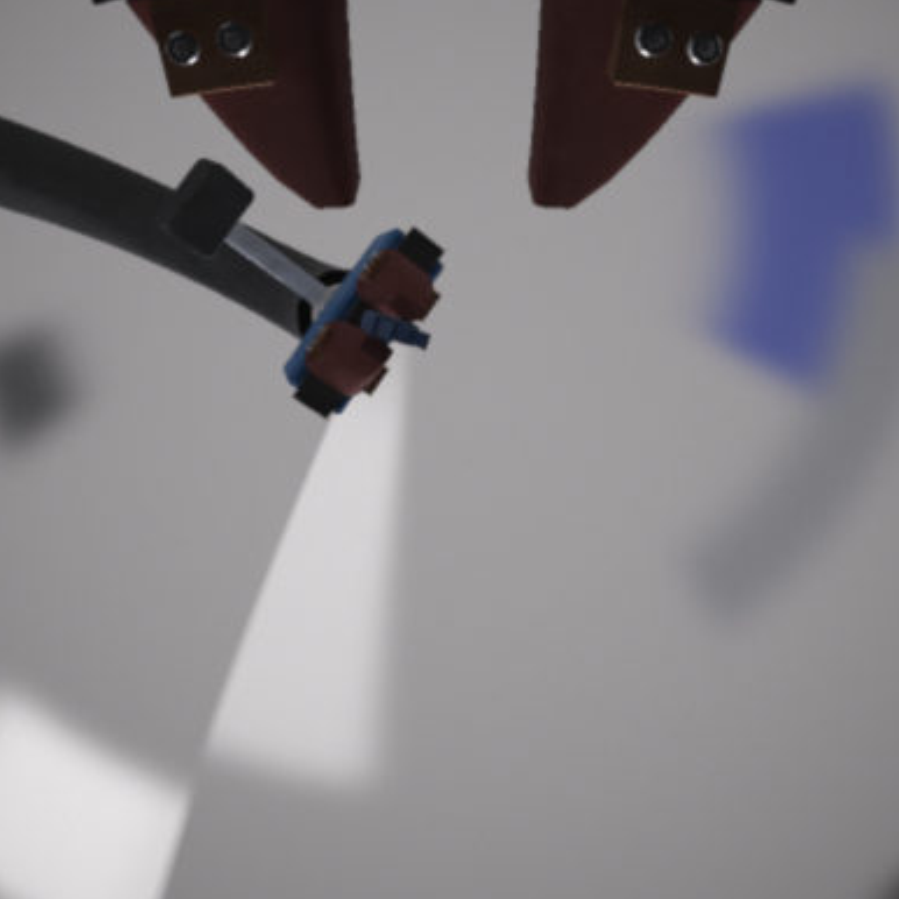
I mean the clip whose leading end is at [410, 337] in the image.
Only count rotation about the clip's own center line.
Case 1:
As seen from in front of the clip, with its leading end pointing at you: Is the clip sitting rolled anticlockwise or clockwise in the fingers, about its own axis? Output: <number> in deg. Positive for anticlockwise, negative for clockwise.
19
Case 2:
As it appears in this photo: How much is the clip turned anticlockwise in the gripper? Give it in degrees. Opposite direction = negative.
19
